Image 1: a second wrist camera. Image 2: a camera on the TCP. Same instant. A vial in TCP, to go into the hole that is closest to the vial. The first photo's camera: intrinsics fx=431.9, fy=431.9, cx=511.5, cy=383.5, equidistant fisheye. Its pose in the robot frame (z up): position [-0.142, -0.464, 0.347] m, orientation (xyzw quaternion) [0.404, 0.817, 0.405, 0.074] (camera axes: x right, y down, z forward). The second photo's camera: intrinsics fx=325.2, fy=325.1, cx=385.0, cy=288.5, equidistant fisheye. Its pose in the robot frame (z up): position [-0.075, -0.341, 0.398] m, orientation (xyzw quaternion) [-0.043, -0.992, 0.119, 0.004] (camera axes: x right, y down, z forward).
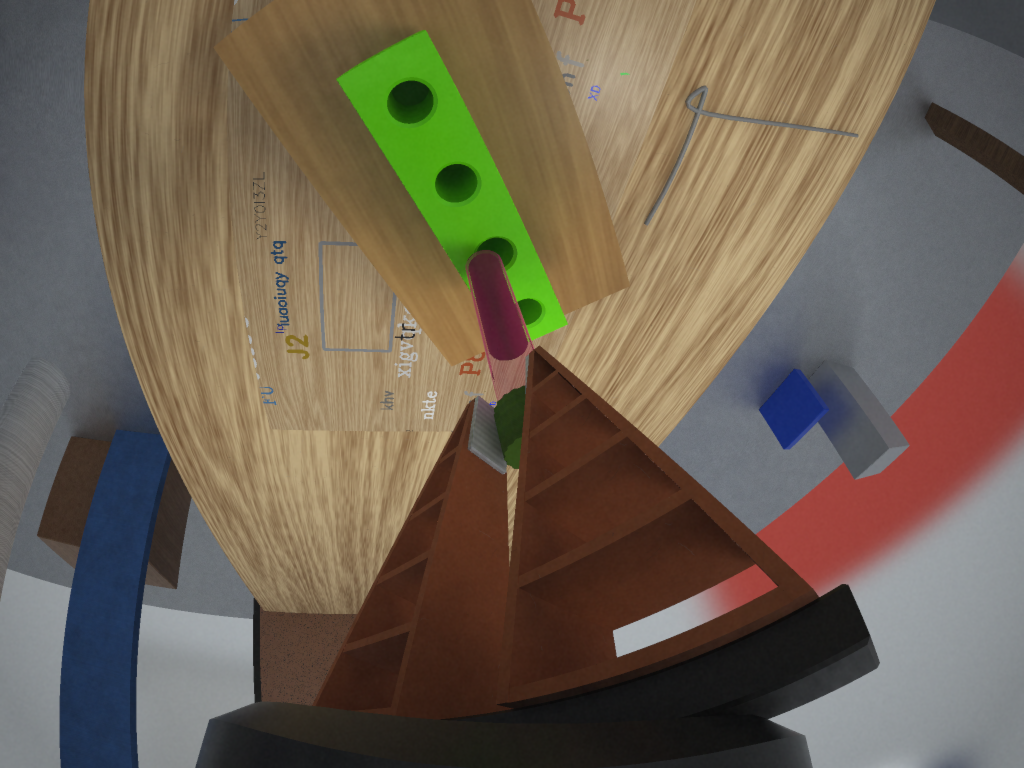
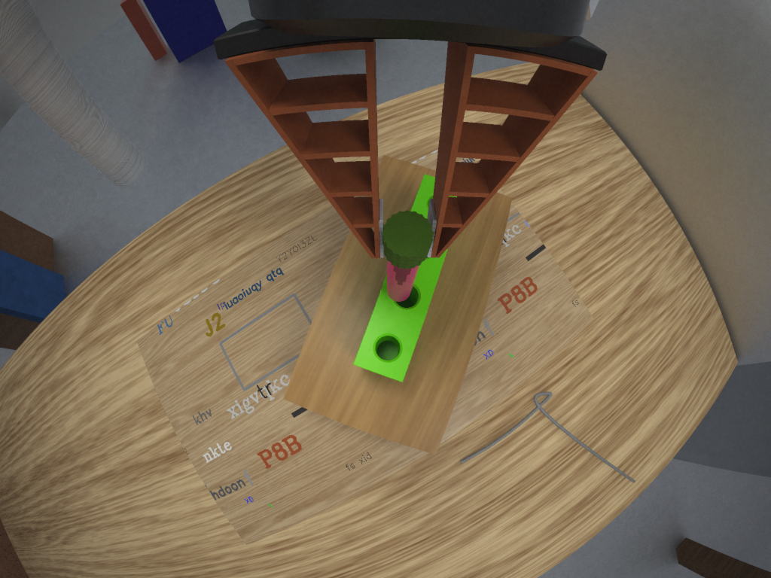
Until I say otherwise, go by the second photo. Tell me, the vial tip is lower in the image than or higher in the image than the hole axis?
higher
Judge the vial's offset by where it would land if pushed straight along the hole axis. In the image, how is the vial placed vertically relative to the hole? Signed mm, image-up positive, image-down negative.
+2.5 mm
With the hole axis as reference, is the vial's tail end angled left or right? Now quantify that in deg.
0 deg
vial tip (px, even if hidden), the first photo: x=483, y=264
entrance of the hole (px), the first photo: x=495, y=255
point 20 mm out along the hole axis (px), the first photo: x=504, y=282
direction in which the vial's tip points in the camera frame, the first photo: [-0.21, -0.72, 0.66]
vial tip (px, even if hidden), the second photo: x=398, y=290
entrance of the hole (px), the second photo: x=406, y=295
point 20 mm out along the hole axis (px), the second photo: x=408, y=287
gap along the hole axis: 3.4 mm
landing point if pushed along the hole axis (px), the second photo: x=398, y=291
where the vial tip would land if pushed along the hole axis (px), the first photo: x=482, y=260
